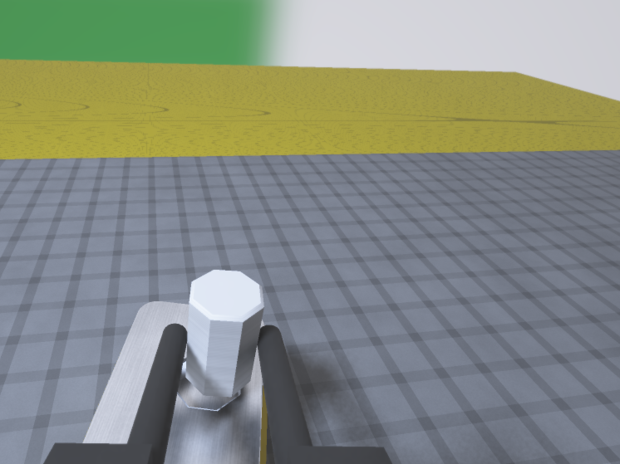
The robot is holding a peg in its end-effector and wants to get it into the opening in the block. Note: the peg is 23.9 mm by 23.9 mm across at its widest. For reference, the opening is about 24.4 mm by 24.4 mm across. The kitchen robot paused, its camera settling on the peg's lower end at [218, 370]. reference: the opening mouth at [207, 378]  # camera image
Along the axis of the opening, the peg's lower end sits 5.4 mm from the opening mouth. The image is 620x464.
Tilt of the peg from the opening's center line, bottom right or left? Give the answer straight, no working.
Left

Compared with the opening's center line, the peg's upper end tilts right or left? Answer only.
Right

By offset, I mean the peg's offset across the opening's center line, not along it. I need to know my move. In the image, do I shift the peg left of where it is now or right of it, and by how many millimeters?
Left of it, 4 mm

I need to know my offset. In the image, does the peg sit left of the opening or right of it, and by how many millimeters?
Right of it, 4 mm
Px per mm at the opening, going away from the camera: 2.2
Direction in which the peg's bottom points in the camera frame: [-0.09, 0.84, 0.54]
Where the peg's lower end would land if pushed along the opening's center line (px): [217, 379]
